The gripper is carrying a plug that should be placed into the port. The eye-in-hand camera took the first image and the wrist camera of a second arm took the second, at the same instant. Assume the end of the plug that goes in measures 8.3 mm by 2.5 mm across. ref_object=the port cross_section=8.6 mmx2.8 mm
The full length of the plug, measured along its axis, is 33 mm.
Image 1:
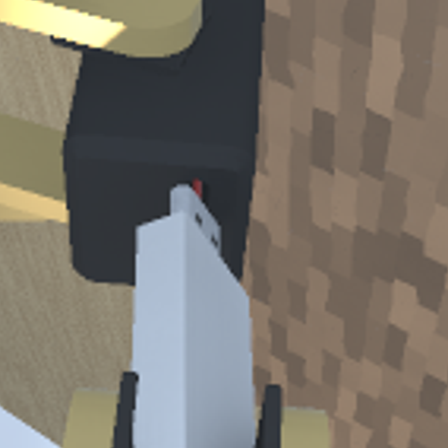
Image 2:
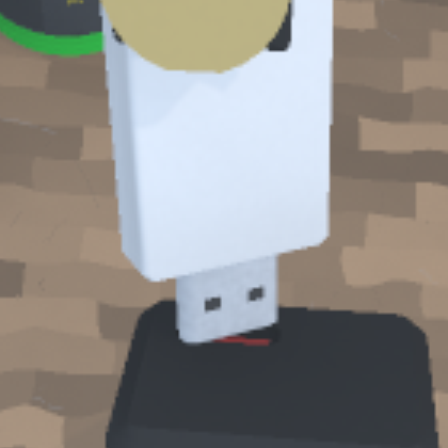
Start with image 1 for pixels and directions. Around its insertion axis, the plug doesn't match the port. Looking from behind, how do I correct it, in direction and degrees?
Clockwise by 29°

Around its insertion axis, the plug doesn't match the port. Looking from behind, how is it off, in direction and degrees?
Counter-clockwise by 29°

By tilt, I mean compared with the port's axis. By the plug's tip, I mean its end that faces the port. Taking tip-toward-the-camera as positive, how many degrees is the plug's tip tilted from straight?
-3 degrees

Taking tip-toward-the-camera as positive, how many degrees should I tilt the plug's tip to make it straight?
3 degrees

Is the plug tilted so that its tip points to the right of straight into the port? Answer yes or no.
no
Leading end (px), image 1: (195, 210)
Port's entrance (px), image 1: (195, 207)
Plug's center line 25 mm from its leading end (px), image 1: (195, 416)
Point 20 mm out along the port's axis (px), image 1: (178, 372)
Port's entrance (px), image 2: (228, 331)
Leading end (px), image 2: (228, 329)
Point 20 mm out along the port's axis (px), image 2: (235, 93)
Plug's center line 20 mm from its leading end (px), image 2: (220, 81)
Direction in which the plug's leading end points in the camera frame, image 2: [0.03, 0.85, 0.53]
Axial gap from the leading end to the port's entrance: 0.3 mm
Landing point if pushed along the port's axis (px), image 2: (228, 331)
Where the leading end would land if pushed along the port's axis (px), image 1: (195, 208)

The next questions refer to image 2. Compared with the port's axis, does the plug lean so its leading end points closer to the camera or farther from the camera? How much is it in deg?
Closer, 5°

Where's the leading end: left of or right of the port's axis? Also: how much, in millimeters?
0.0 mm
